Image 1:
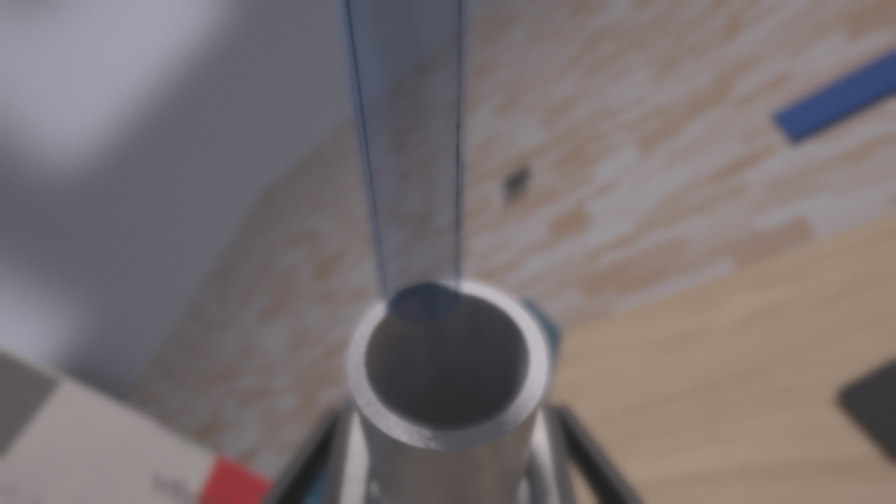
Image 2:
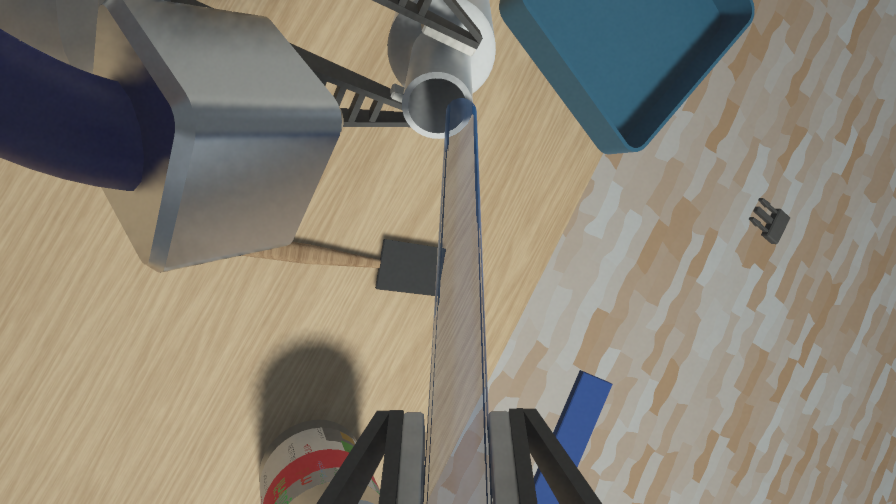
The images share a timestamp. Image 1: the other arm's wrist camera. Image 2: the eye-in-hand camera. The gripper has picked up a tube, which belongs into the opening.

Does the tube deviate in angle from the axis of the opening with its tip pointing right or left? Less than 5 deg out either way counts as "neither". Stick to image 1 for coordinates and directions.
neither

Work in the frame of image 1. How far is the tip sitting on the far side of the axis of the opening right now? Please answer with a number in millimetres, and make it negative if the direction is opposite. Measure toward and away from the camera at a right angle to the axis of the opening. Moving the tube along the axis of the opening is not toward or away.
+5

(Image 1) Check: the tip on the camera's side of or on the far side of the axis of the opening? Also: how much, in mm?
far side, 5 mm

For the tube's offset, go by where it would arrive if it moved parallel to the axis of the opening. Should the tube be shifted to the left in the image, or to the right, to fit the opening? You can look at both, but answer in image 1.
It should be shifted to the right.

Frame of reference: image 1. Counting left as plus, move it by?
-2 mm
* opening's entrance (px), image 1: (447,352)
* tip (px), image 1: (421,290)
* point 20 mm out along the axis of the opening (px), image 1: (444,142)
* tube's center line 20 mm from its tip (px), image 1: (408,69)
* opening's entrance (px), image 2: (437,106)
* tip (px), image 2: (461,112)
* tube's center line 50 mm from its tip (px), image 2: (459,257)
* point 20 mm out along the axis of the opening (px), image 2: (434,150)
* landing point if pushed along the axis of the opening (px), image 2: (461,108)
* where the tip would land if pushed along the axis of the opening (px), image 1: (422,304)
